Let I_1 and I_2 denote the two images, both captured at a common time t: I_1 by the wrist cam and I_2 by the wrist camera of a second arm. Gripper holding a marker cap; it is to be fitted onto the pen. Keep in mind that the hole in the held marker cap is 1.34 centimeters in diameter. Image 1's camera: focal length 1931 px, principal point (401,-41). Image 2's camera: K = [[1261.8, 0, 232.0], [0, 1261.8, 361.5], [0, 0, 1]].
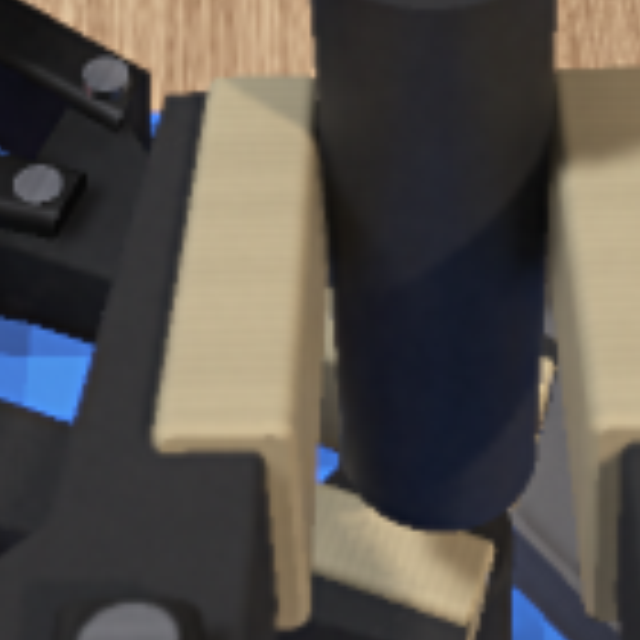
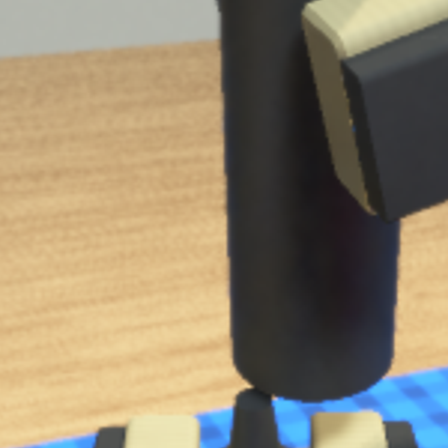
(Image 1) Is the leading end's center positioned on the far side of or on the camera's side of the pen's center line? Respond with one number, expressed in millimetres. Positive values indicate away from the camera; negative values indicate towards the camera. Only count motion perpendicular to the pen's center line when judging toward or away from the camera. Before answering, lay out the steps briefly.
Image 1: leading end at (439,448), pen at (396,379)
Image 2: leading end at (312,354), pen at (253,399)
Let g be the gap along the axis, d the offset away from image 1's camera, and s the offset to the right in image 1
s ≈ 3.3 mm
In image 1 it looks -5.5 mm out along the axis: 0.58 g + 0.81 d - 0.01 s = -5.5
In image 2 it looks 4.1 mm out along the axis: 0.78 g - 0.21 d + 0.58 s = 4.1
Solving: g = 0.8 mm, d = -7.3 mm
Final answer: -7.3

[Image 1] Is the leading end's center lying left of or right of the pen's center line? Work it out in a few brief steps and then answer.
Leading end at (439,448), pen at (396,379)
Gap along the axis ≈ 0.8 mm
Pushed straight on, it lands at (439,454)
Its miss has a component of 40.6 px right
Scale that way ≈ 12.29 px/mm
Offset = 40.6 / 12.29 = 3.3 mm
Final answer: right

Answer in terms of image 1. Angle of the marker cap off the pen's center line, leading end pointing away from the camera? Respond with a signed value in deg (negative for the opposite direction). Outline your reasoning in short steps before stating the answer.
If it were straight, the marker cap would be seen about 34° from end-on
It's seen about 34° from end-on
Its back end leans 34 - 34 = 0°
Final answer: 0

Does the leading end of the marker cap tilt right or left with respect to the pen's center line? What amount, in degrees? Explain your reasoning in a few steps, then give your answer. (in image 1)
Leading end at (439,448)
30 mm back along its center line: (436,200)
If it were straight, that would be at (432,200)
The difference has a component of 3.3 px right
At about 14.43 px/mm, that's 3.3 / 14.43 = 0.2 mm
Its back end leans asin(0.2 / 30) = 0° that way
Final answer: 0°
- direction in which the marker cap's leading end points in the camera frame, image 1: [0.02, 0.74, 0.67]
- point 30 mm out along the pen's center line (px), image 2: (247,101)
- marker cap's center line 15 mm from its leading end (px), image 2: (313,218)
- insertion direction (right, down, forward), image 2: [0.03, 0.80, 0.60]
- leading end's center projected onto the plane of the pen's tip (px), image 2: (312,361)
